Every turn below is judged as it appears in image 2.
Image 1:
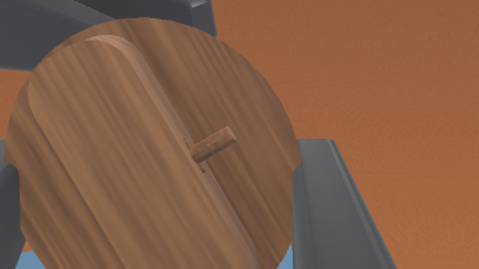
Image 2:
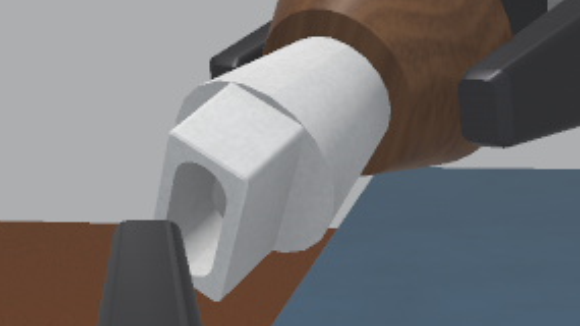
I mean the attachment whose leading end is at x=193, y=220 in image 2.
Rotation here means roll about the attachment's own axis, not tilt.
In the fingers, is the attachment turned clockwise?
yes
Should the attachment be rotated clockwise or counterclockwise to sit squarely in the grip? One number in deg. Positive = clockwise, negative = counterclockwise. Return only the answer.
-30.0
